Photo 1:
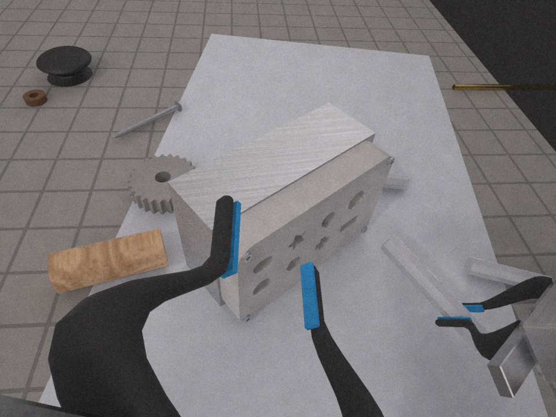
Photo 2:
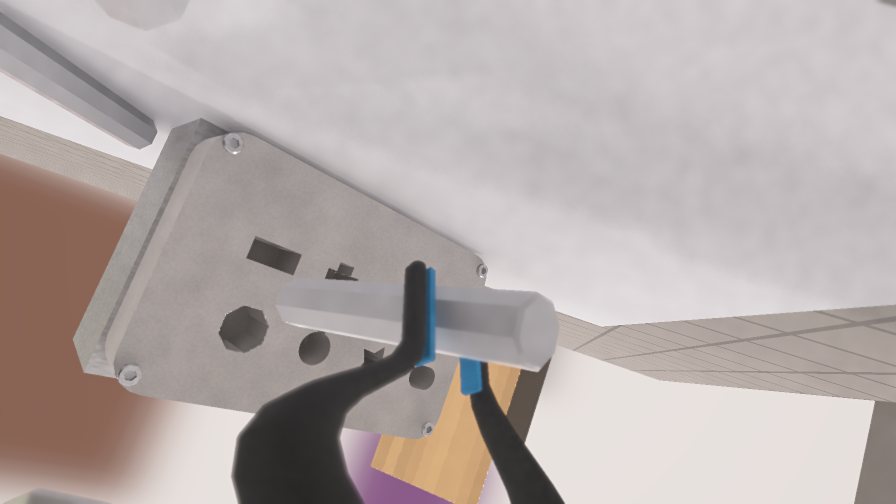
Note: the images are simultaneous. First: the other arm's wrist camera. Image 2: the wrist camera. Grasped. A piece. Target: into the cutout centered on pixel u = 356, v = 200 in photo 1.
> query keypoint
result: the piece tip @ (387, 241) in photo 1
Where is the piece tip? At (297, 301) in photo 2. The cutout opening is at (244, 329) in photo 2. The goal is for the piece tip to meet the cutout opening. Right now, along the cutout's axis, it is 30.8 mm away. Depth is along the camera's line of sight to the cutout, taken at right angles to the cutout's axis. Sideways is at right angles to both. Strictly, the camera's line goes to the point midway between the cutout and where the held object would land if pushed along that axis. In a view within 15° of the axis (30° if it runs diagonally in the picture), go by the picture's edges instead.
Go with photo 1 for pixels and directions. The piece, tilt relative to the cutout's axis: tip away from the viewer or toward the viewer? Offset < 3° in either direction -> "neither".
toward

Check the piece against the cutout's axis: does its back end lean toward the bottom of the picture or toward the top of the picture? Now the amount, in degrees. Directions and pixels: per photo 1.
down, 8°

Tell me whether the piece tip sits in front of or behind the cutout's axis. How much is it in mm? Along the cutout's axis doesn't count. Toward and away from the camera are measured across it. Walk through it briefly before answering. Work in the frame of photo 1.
Photo 1: tip at (387, 241), cutout at (356, 200)
Photo 2: tip at (297, 301), cutout at (244, 329)
Let g be the gap along the axis, d the offset away from photo 1's camera, and s the offset downward in photo 1
s ≈ 8.5 mm
In photo 1 it looks 33.1 mm out along the axis: 0.94 g + 0.33 d - 0.01 s = 33.1
In photo 2 it looks 6.9 mm out along the axis: 0.39 g - 0.77 d + 0.51 s = 6.9
Solving: g = 31.0 mm, d = 12.4 mm
Final answer: behind, 12.4 mm

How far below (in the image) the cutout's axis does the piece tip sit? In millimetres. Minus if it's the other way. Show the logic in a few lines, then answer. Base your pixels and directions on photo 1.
Tip at (387, 241), cutout at (356, 200)
Gap along the axis ≈ 30.8 mm
Pushed straight in, it lands at (353, 213)
Its miss has a component of 12.5 px toward the bottom of the picture
Scale that way ≈ 1.48 px/mm
Offset = 12.5 / 1.48 = 8.4 mm
Final answer: 8.4
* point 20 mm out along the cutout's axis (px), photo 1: (379, 218)
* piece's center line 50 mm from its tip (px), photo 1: (445, 302)
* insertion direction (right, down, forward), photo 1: [-0.65, -0.60, 0.47]
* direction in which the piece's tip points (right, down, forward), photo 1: [-0.59, -0.71, 0.38]
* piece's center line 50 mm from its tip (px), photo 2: (417, 316)
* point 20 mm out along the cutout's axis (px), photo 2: (267, 344)
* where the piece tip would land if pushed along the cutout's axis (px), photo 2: (258, 285)

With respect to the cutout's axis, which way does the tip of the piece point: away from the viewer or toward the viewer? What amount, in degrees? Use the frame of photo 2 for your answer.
toward, 2°
